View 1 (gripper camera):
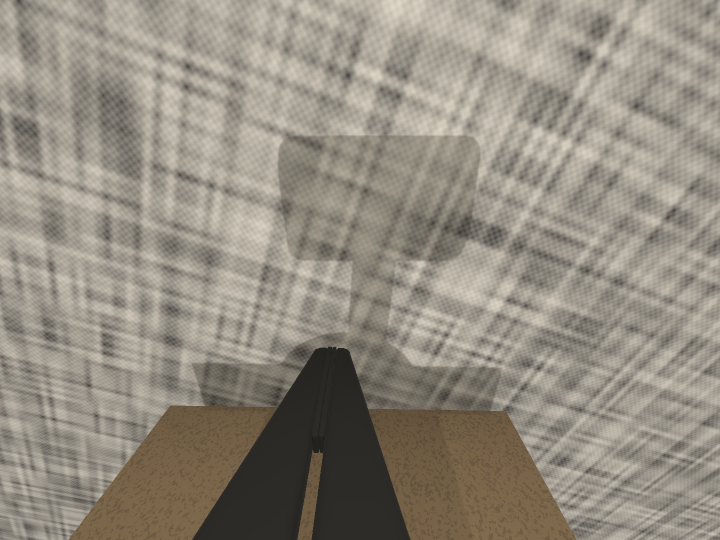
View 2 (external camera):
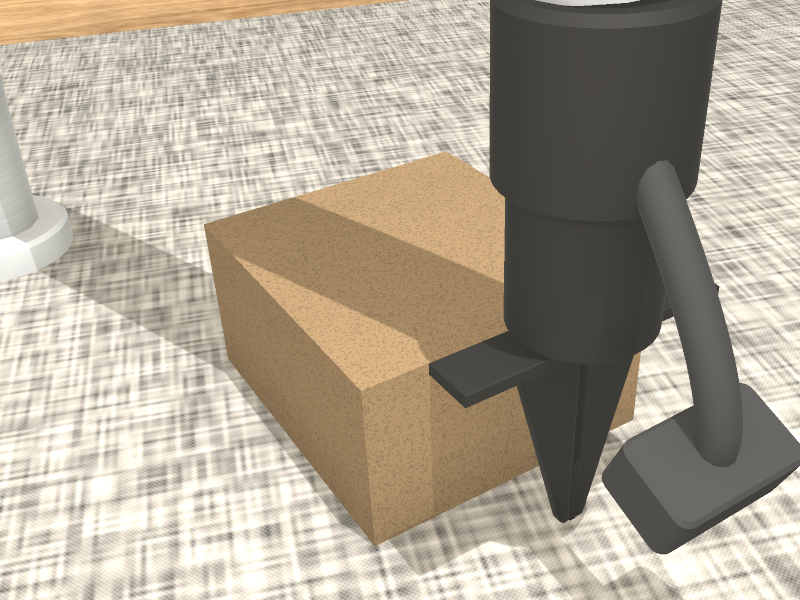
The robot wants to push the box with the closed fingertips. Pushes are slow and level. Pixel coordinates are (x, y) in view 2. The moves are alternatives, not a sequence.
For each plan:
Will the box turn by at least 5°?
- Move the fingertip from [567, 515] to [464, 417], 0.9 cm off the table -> No
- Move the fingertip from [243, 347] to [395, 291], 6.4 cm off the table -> No
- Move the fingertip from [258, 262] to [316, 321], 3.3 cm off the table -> Yes
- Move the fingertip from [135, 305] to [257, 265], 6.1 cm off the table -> Yes
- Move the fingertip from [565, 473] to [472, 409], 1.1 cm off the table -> No
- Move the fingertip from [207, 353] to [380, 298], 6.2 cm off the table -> No
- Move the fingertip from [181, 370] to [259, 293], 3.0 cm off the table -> Yes
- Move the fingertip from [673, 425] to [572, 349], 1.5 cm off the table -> Yes
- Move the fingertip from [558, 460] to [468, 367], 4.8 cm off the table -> No
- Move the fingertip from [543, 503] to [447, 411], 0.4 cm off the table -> No
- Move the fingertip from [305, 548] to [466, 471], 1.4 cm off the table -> Yes
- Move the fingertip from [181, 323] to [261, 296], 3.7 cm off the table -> Yes
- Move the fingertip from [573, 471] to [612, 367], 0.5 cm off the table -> Yes
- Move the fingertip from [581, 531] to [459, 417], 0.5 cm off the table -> No
